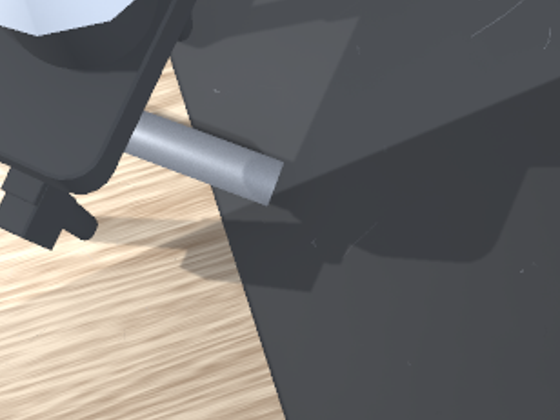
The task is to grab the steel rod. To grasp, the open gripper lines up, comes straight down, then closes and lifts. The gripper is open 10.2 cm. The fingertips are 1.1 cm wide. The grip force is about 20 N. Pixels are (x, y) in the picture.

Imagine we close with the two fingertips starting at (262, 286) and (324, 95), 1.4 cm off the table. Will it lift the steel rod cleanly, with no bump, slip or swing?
No
